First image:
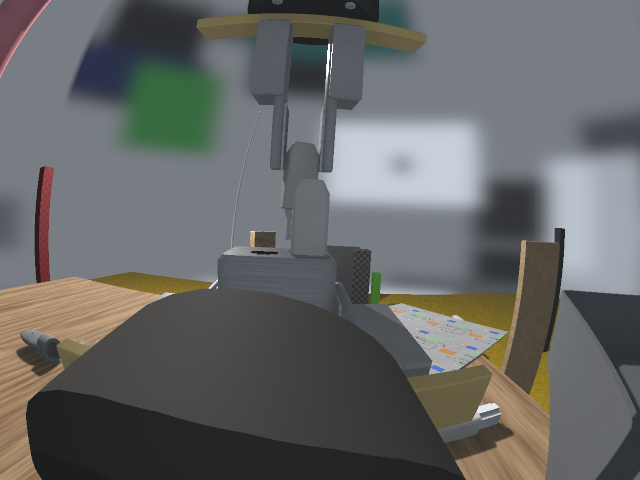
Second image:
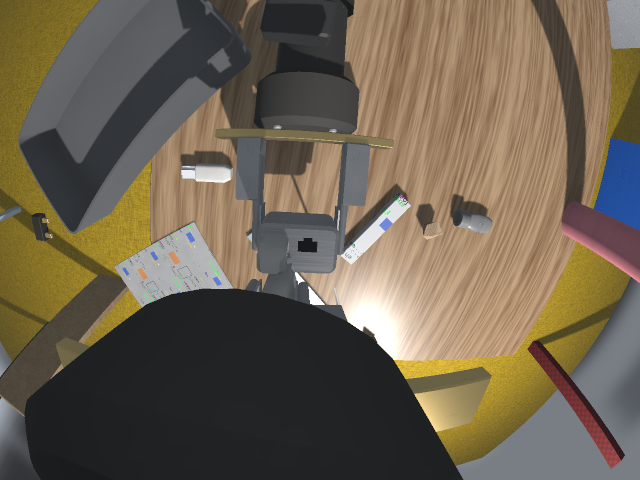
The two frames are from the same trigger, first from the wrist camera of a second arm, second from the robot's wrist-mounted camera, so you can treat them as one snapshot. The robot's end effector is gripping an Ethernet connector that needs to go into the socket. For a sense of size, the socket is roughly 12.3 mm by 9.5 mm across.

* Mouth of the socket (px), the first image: [264, 252]
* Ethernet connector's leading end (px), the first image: [295, 239]
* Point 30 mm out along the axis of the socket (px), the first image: [267, 186]
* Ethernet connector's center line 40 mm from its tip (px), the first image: [301, 160]
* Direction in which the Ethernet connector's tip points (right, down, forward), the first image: [-0.09, 0.99, 0.12]
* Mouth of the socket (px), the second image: [307, 246]
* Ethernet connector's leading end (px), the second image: [285, 269]
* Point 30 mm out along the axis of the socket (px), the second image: [308, 265]
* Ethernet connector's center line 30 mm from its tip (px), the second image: [279, 291]
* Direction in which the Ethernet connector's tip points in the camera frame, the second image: [-0.03, -0.29, 0.96]
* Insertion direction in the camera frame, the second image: [-0.06, -0.32, 0.95]
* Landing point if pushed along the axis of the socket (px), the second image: [285, 265]
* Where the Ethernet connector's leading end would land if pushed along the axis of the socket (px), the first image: [294, 249]
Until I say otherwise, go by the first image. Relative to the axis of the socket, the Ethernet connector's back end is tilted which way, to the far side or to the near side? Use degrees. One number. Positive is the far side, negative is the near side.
-1
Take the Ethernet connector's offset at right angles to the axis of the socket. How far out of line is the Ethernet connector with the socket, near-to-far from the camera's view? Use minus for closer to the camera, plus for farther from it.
+13 mm
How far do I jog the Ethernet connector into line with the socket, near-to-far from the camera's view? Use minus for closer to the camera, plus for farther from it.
-13 mm
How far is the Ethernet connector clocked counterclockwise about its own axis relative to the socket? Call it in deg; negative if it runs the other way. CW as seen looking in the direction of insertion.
18
